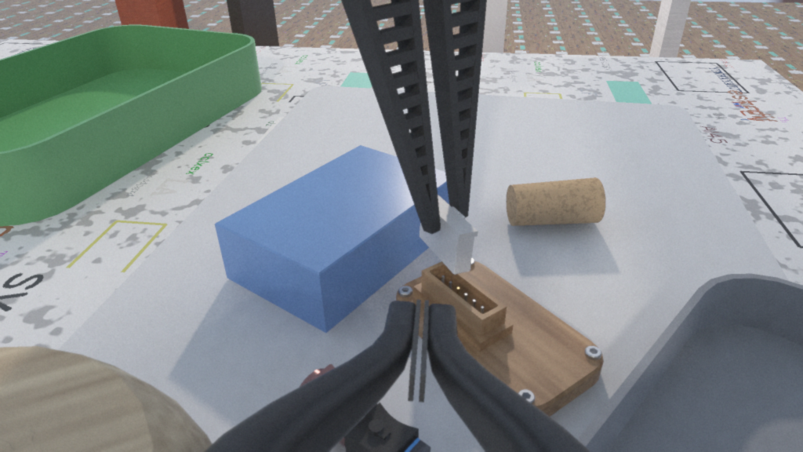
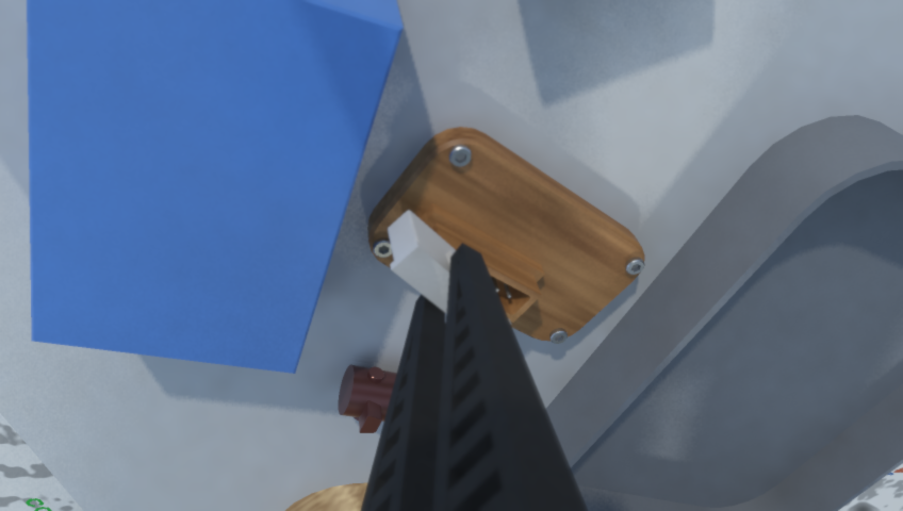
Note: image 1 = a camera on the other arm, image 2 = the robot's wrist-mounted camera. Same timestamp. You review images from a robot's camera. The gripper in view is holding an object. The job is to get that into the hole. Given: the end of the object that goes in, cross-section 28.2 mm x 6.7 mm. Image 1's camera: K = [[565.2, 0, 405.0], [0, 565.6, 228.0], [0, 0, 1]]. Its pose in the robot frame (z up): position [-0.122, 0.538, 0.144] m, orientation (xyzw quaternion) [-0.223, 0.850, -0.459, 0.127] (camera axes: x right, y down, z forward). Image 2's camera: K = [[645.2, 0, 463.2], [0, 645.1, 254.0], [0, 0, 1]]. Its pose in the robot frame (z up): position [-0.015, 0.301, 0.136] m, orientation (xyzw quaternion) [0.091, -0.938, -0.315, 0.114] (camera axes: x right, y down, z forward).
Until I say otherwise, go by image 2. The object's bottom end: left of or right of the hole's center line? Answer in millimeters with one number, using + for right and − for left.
-7.2

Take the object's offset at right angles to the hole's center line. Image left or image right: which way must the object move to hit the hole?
Image right

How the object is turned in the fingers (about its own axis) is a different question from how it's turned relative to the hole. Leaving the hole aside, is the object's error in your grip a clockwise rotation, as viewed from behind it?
Yes

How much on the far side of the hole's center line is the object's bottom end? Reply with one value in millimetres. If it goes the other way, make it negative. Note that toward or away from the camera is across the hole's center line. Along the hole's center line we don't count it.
-14.7

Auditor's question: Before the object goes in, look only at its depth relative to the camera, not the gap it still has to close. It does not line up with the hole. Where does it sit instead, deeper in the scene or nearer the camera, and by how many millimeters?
Nearer the camera, 14.7 mm

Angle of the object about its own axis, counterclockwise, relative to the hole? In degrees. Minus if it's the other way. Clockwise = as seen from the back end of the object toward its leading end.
-11

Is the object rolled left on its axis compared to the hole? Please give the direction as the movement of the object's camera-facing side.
no

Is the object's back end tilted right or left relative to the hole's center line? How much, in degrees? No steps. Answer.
3 degrees right

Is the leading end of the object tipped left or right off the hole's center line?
left

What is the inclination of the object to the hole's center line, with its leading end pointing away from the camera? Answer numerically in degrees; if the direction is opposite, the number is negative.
5

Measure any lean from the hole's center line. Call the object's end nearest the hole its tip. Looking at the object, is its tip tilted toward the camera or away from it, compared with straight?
away

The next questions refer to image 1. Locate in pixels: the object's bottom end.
(443, 253)

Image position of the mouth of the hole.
(462, 287)

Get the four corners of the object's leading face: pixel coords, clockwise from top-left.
(418, 236), (434, 233), (470, 271), (453, 275)

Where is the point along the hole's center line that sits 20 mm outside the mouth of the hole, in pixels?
(464, 240)

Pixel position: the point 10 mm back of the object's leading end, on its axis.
(445, 229)

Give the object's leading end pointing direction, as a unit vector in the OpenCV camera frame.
[-0.06, 0.87, 0.48]

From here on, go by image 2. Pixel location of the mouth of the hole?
(479, 284)

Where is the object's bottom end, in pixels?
(440, 255)

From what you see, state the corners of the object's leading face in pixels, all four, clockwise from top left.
(386, 228), (408, 208), (490, 280), (469, 297)

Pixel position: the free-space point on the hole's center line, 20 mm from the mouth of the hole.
(495, 343)

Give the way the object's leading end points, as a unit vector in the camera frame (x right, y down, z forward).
[-0.20, -0.53, 0.82]

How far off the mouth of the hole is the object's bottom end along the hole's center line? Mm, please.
3.9 mm

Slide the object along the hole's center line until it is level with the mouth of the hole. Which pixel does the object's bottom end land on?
(438, 245)

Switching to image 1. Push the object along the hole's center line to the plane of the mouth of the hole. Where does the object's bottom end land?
(443, 261)

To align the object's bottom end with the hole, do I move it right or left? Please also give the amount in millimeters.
7.2 mm right
